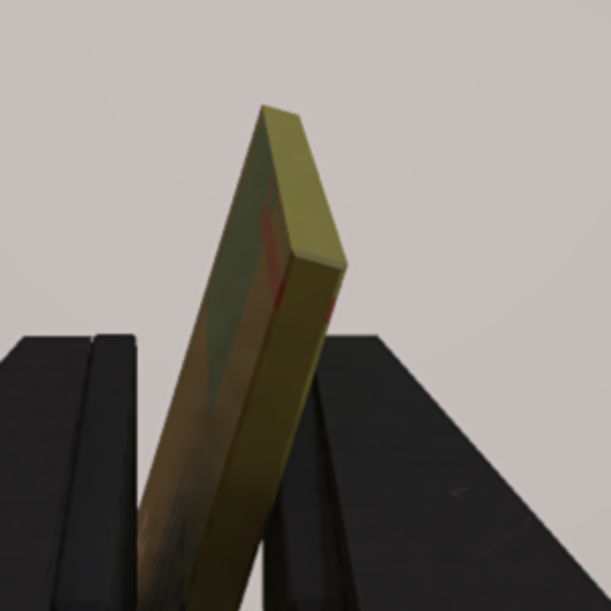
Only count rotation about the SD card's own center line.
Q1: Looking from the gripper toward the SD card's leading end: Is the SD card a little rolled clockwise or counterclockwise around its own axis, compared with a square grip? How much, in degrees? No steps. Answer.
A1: clockwise, 16°
